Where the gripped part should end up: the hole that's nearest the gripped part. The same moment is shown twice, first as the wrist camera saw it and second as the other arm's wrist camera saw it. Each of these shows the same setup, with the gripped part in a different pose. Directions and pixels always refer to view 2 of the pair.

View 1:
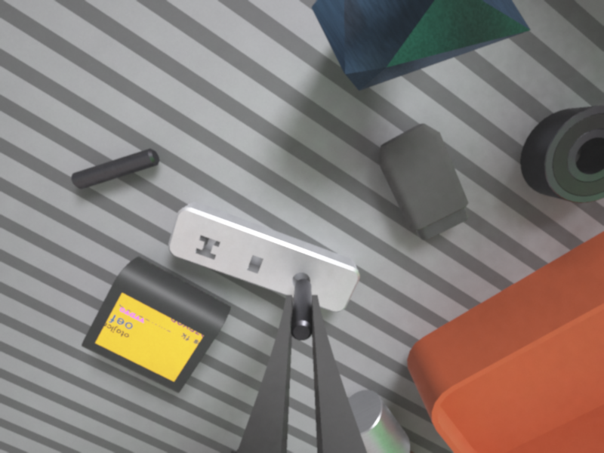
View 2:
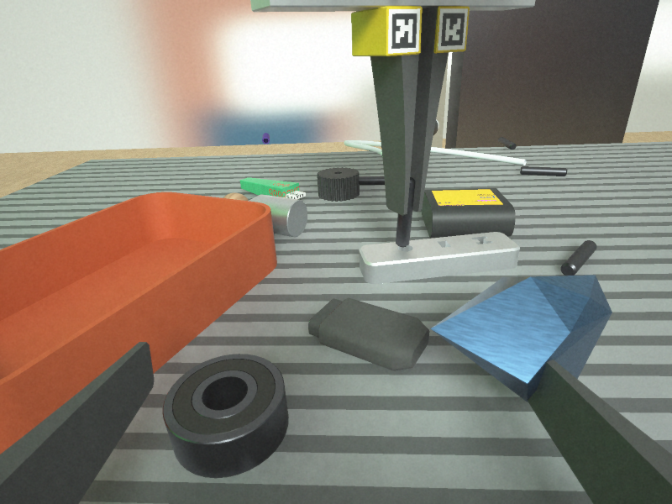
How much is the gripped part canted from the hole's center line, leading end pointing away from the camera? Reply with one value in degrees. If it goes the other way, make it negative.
2.0

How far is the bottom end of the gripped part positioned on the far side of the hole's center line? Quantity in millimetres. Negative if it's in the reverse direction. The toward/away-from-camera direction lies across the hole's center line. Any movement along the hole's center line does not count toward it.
1
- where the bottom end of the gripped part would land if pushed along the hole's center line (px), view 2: [402, 247]

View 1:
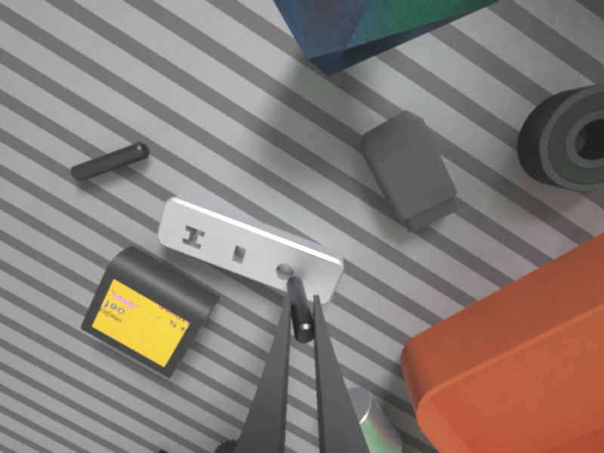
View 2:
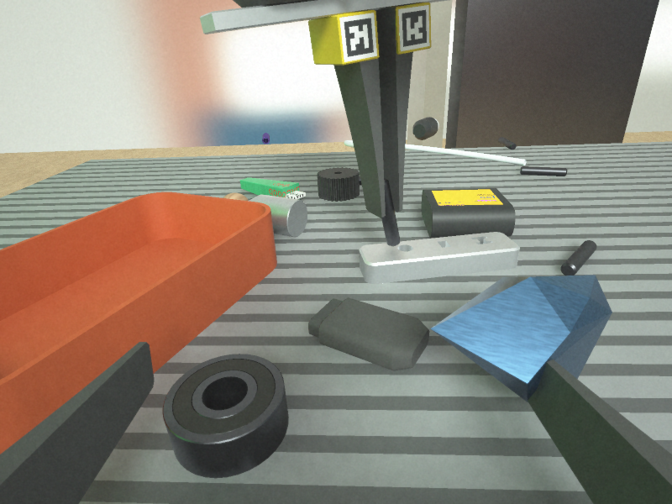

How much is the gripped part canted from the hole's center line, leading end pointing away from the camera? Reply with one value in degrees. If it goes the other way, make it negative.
6.8

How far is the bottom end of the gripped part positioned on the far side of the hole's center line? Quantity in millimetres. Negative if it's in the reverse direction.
0
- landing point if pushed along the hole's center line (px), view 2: [393, 247]

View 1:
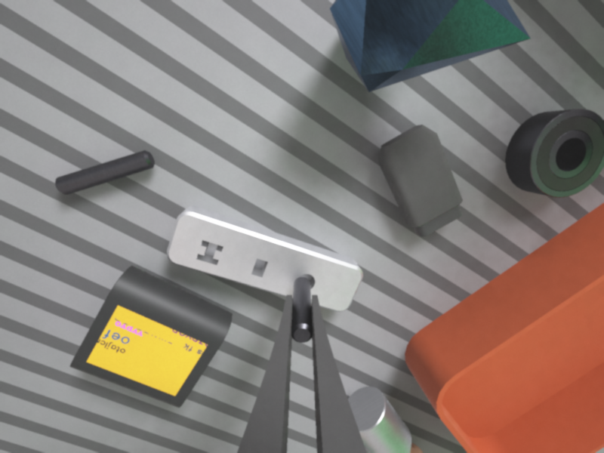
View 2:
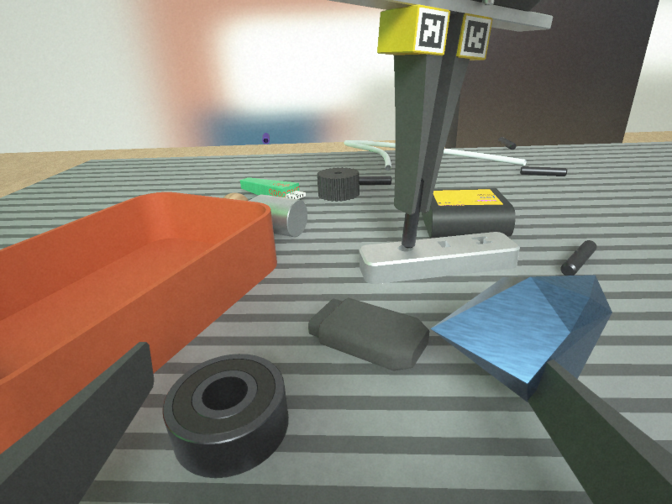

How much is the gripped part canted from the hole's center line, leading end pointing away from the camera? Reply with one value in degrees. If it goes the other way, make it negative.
-4.6

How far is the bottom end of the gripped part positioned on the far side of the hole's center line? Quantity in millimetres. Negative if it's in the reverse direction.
1
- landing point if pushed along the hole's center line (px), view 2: [407, 247]

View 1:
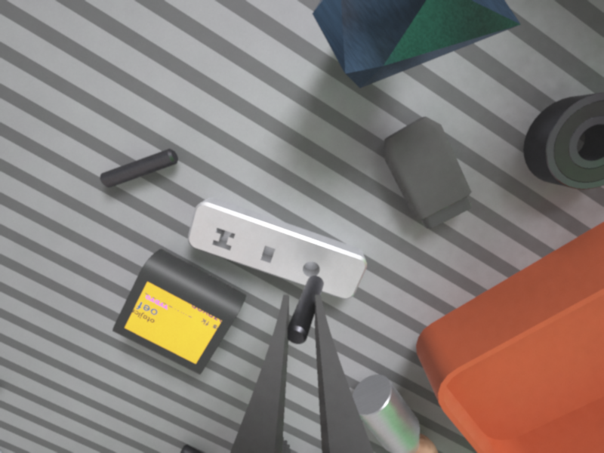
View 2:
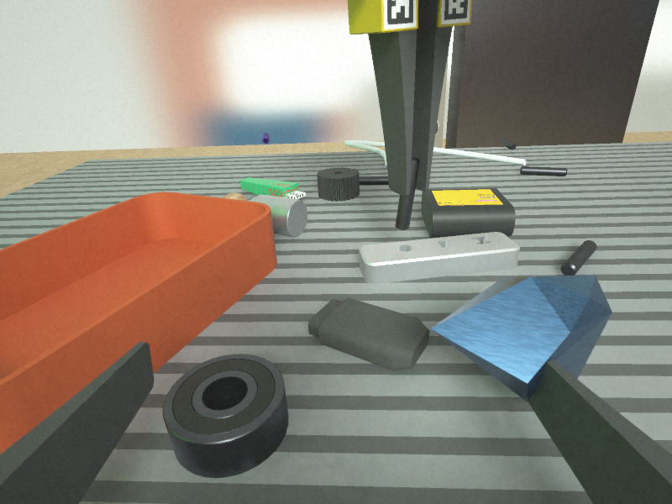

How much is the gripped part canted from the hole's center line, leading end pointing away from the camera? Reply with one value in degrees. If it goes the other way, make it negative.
-8.2

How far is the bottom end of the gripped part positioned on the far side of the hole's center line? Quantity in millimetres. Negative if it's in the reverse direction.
-1
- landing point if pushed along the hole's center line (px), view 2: [401, 248]
